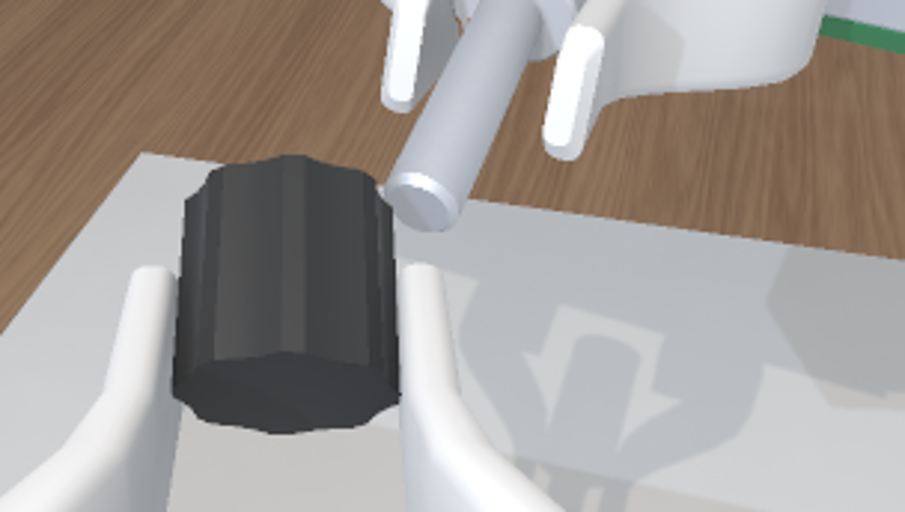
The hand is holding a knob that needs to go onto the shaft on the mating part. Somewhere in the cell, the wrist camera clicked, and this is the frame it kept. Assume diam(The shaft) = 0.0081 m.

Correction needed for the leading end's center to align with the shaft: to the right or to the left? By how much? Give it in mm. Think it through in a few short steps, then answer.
Leading end at [288, 205], shaft at [417, 208]
Gap along the axis ≈ 4.5 mm
Pushed straight on, it lands at [306, 175]
Its miss has a component of 113.9 px to the left
Scale that way ≈ 9.93 px/mm
Offset = 113.9 / 9.93 = 11.5 mm
Answer: right, 11.5 mm

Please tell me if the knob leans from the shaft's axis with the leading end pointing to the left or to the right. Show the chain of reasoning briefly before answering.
Leading end at [288, 205]
10 mm back along its center line: [287, 300]
If it were straight, that would be at [244, 279]
The difference has a component of 46.9 px to the right
At about 10.59 px/mm, that's 46.9 / 10.59 = 4.4 mm
Its tail end leans asin(4.4 / 10) = 26° that way, so its leading end points to the left
Answer: left

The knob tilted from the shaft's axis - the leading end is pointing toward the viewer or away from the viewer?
toward

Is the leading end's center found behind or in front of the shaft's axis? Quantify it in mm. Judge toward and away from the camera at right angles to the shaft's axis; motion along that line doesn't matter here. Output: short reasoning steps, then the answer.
Leading end at [288, 205], shaft at [417, 208]
Gap along the axis ≈ 4.5 mm
Pushed straight on, it lands at [306, 175]
Its miss has a component of 25.6 px away from the viewer
Scale that way ≈ 6.25 px/mm
Offset = 25.6 / 6.25 = 4.1 mm
Answer: behind, 4.1 mm
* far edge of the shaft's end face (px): [407, 226]
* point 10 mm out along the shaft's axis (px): [382, 283]
